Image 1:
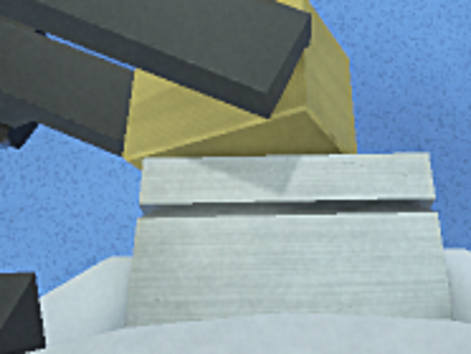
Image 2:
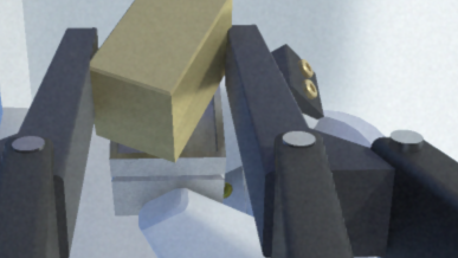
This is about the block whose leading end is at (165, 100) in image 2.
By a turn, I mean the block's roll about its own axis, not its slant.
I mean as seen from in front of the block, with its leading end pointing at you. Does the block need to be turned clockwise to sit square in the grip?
Yes
